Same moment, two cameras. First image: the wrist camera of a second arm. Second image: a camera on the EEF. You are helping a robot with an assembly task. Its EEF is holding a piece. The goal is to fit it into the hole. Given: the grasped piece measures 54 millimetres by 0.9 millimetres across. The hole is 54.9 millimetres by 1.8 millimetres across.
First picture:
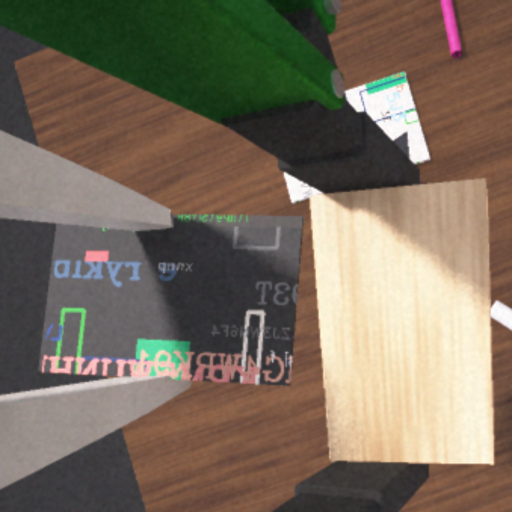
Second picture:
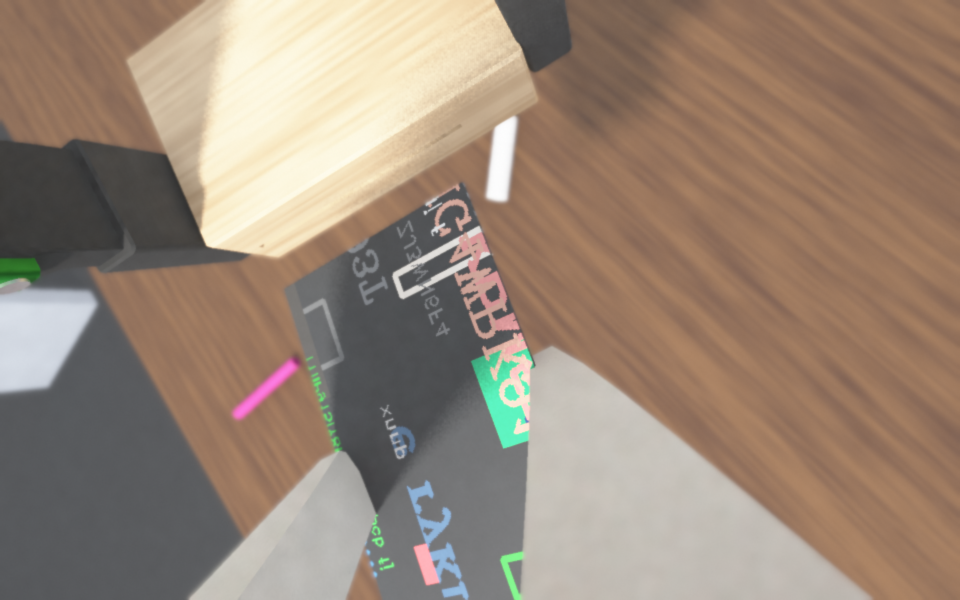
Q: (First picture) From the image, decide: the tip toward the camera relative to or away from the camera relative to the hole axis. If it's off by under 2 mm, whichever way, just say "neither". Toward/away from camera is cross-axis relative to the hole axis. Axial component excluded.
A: neither

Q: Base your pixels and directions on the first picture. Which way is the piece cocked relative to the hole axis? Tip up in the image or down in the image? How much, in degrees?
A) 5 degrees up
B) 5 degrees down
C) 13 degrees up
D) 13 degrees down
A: B

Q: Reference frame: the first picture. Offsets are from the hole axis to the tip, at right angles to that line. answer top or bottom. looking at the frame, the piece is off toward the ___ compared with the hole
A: top

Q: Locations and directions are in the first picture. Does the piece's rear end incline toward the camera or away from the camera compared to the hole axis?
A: toward

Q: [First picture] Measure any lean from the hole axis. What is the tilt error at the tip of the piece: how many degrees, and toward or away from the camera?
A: 4° away from the camera

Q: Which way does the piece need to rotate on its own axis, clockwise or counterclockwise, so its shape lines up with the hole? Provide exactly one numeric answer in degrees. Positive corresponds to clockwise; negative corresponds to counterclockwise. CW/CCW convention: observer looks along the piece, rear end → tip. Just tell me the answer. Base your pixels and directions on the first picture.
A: 13

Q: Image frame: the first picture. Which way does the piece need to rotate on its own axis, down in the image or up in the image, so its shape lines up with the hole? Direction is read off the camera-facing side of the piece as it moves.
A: down

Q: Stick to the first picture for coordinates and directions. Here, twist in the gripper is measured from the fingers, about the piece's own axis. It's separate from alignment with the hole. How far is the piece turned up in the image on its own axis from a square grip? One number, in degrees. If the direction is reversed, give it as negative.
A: 13
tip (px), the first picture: (297, 300)
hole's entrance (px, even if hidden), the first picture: (333, 308)
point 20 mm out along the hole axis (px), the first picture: (273, 311)
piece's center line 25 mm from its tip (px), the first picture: (221, 297)
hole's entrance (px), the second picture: (356, 189)
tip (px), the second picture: (365, 240)
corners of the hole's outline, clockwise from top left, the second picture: (260, 245), (457, 125), (460, 127), (265, 246)
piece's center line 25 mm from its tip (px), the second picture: (402, 345)
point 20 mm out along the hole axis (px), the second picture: (394, 267)
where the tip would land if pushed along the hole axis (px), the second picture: (343, 195)
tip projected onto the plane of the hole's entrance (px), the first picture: (331, 298)
